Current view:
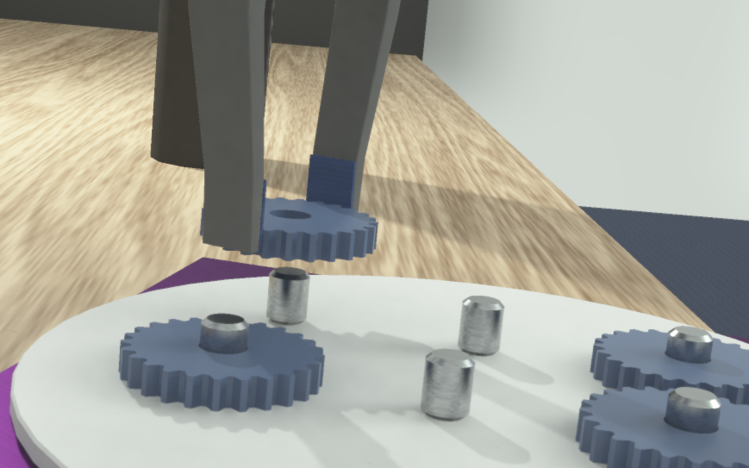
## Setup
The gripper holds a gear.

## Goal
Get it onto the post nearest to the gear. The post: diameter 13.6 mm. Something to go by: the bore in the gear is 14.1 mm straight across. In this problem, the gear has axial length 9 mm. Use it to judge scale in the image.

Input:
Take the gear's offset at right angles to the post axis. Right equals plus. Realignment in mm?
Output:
1.5 mm
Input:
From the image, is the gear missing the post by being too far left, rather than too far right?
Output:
Yes
